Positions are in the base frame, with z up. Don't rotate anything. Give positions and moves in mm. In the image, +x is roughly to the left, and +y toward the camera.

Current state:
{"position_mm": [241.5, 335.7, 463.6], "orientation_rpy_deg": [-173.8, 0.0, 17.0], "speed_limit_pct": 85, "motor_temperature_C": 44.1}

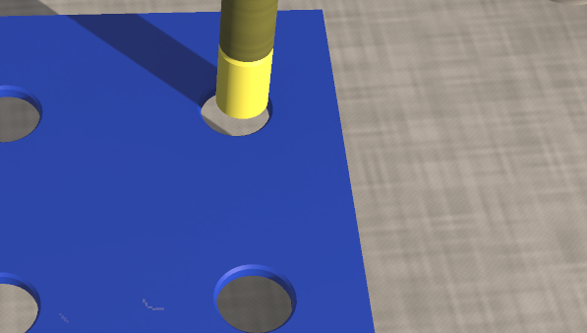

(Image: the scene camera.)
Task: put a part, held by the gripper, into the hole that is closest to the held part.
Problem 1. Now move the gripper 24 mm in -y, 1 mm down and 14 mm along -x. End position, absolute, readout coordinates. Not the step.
[227.5, 311.7, 462.6]
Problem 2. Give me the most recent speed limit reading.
85%
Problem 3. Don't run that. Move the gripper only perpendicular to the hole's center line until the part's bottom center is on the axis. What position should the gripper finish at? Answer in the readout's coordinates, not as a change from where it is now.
[242.3, 335.5, 463.6]
